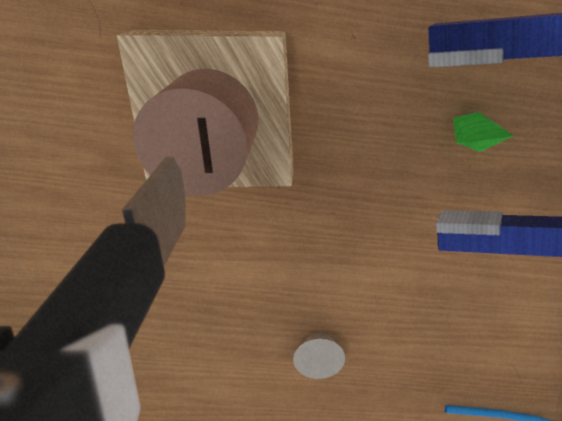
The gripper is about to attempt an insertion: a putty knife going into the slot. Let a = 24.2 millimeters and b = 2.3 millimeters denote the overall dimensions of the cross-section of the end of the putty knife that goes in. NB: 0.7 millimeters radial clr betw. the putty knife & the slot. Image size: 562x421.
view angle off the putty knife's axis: 26 deg
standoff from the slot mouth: 62.3 mm
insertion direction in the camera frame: [-0.09, -0.48, 0.88]
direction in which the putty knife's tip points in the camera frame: [-0.09, -0.48, 0.88]
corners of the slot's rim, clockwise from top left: (196,117), (205,117), (213,173), (204,173)

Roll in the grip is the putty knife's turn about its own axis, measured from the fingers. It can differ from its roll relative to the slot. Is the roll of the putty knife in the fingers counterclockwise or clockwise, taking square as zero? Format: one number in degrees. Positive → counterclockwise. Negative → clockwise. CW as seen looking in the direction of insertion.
-1

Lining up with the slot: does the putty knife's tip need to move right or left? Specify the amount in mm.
left, 5.1 mm

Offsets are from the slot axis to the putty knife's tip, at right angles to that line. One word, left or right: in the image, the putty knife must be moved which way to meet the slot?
left
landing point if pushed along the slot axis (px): (214,131)
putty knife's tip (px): (181,183)

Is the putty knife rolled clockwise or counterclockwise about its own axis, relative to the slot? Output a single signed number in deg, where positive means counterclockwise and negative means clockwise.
0

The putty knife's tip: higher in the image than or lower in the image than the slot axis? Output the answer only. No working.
higher

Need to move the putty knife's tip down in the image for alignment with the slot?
yes
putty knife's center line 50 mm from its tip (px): (133,257)
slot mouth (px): (205,146)
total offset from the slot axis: 8.1 mm
